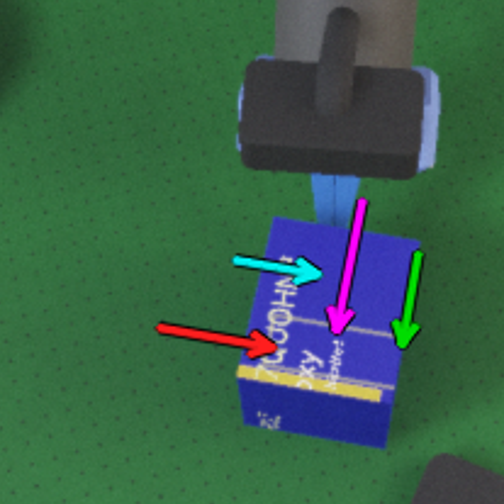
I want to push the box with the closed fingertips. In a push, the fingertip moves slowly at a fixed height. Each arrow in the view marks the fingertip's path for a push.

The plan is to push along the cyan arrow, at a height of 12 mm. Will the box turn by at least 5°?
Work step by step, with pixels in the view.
The push goes from (236, 260) to (317, 274).
In the view, it goes mostly right.
The center of mass is at (330, 334). Projected to the push's height, it's at (329, 350).
The push's line passes above the center of mass.
Pushing right, above the center of mass, turns it clockwise.
Answer: Yes
